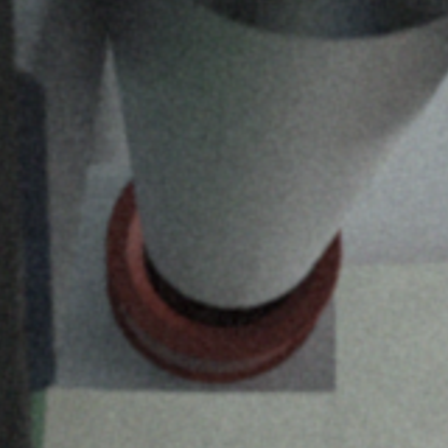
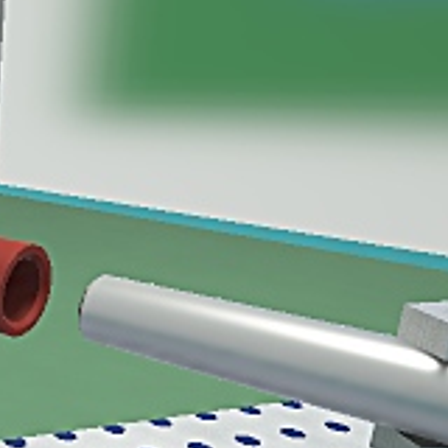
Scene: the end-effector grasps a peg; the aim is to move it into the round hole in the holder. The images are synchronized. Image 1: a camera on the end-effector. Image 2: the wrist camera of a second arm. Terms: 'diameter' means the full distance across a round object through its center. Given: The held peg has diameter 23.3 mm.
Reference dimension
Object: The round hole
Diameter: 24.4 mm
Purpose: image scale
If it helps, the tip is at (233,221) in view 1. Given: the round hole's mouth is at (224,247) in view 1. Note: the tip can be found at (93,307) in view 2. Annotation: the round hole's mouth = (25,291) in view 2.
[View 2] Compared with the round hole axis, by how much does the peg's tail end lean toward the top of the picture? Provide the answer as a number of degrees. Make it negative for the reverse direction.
0
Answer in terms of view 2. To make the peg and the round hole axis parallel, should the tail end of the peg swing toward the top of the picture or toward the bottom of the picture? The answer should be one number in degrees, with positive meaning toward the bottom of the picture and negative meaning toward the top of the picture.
0
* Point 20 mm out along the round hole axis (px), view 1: (229,227)
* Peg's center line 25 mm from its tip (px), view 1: (242,183)
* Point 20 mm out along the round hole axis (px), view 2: (75,303)
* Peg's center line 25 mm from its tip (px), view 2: (166,325)
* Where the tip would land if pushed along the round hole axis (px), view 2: (26,290)
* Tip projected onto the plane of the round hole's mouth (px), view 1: (226,249)
